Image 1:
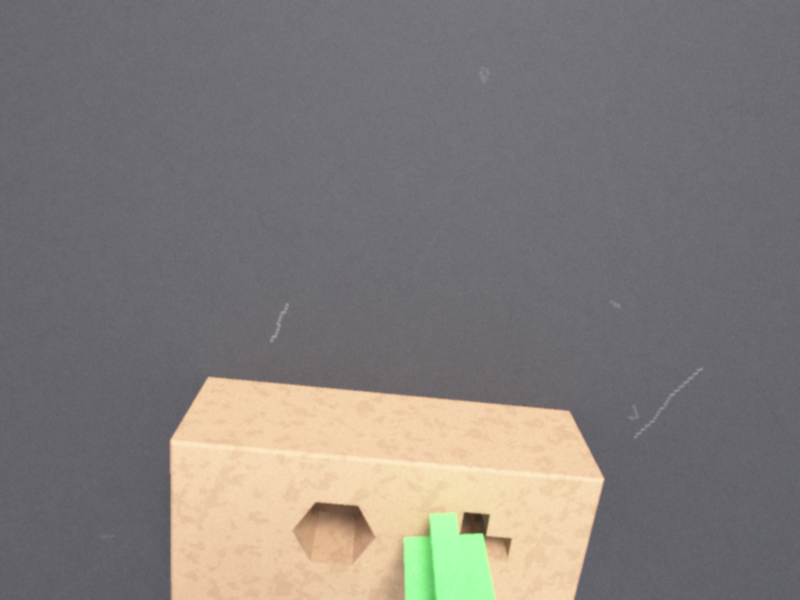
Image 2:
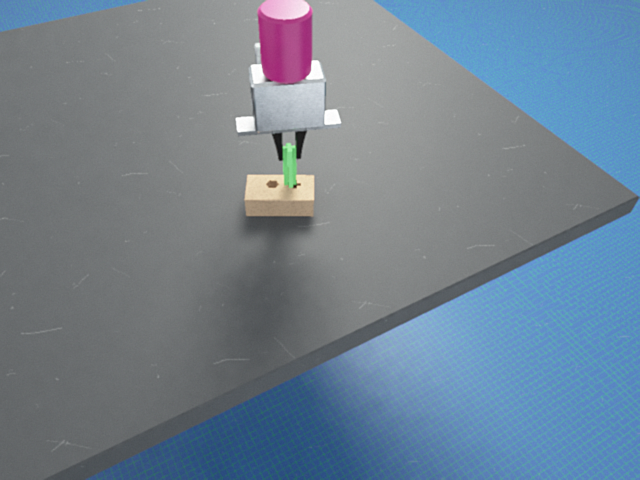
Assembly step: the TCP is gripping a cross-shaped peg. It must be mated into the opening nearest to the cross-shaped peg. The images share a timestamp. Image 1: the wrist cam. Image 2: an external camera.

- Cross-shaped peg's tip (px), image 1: [443, 542]
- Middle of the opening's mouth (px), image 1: [471, 545]
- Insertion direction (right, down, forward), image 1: [-0.01, -0.33, 0.94]
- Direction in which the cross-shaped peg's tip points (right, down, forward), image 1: [-0.01, -0.33, 0.94]
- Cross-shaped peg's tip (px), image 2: [290, 184]
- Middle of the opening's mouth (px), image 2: [294, 184]
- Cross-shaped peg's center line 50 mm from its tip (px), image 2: [289, 149]
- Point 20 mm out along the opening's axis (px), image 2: [294, 170]
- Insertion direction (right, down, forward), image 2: [-0.02, 0.68, 0.74]
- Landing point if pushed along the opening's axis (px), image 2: [290, 184]
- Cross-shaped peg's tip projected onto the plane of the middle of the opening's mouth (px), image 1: [443, 542]

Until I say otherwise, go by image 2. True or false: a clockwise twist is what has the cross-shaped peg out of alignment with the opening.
False

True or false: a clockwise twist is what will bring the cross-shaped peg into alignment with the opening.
True

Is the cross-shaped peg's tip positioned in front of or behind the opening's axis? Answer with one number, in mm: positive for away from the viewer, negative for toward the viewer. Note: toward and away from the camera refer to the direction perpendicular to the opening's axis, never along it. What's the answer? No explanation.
0

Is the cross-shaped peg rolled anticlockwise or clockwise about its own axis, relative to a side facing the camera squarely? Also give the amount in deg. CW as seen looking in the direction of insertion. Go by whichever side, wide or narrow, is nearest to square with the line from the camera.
Unclear from this view: probably between 5 degrees clockwise and 23 degrees anticlockwise. I'd look again from closer, or from another side.

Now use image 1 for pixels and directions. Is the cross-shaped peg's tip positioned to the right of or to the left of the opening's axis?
Left

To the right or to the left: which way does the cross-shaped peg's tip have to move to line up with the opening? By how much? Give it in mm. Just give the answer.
Right, 5 mm
